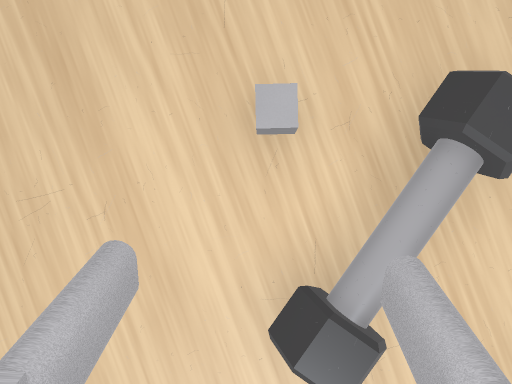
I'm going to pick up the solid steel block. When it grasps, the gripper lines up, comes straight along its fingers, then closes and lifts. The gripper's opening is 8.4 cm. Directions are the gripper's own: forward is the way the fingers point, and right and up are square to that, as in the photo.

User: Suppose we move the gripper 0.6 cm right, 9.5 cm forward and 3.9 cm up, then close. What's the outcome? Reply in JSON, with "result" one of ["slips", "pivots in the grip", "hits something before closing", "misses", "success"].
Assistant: {"result": "success"}

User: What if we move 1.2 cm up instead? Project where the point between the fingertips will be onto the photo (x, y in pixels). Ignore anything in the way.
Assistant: [261, 244]

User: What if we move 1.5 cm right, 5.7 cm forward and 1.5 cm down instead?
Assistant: [291, 238]

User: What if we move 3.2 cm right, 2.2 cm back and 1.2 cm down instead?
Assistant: [360, 357]

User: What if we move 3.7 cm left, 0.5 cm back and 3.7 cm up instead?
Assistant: [141, 174]

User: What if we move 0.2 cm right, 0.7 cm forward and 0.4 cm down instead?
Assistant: [265, 274]

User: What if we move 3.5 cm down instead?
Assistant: [255, 356]

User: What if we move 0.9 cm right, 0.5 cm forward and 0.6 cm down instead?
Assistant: [282, 282]
